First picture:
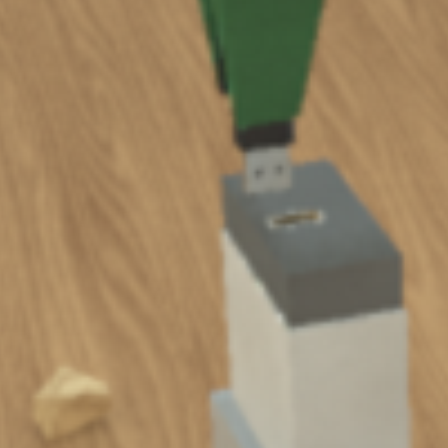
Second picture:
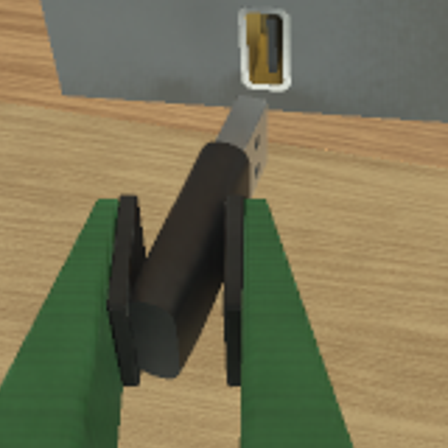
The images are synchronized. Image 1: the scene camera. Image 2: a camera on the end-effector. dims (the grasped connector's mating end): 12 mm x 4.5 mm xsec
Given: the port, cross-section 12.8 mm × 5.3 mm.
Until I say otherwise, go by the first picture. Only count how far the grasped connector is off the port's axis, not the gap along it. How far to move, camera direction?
1.3 mm away from the camera.
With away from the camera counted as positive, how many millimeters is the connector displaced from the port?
-1.3 mm
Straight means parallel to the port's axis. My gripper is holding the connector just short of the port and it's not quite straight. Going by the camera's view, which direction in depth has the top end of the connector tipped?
Away from the camera
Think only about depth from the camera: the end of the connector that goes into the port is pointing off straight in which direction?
Toward the camera
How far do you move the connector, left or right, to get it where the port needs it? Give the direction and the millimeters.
6.7 mm right
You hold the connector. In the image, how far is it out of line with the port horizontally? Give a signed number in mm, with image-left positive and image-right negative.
+6.7 mm
